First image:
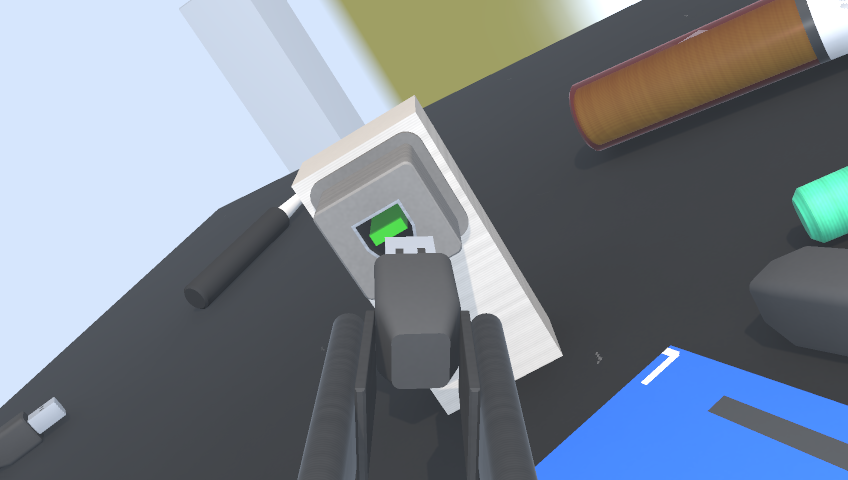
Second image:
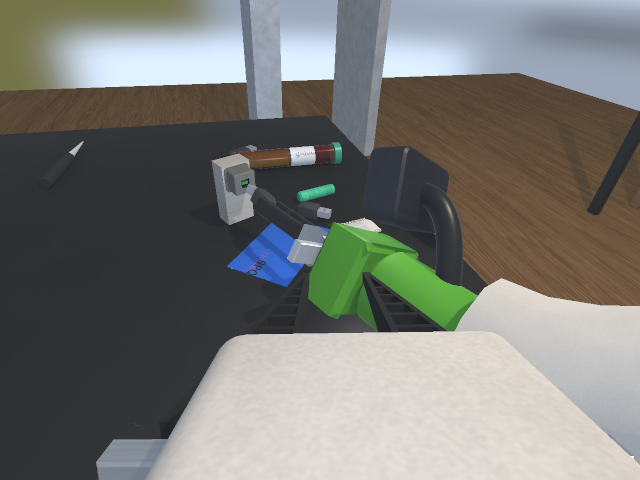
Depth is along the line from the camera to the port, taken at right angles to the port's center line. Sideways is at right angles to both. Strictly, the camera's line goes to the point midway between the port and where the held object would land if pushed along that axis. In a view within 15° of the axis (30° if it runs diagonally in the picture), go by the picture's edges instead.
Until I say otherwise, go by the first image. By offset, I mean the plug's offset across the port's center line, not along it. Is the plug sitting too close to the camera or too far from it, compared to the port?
Too far
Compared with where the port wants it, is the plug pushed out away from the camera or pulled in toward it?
Pushed out
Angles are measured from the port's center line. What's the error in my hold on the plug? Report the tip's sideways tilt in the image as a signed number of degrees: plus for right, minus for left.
-3°
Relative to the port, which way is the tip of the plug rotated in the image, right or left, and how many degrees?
Left, 3 degrees
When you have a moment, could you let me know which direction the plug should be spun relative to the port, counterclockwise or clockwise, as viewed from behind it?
Counterclockwise
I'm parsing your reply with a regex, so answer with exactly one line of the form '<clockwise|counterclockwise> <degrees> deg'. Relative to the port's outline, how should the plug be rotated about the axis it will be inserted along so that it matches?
counterclockwise 31 deg
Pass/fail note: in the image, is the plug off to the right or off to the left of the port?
Off to the right
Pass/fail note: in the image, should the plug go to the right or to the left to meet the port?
To the left
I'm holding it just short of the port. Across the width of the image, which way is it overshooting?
To the right.
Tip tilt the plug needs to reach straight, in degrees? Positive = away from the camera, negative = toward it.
+4°
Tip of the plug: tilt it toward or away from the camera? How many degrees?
Away, 4°
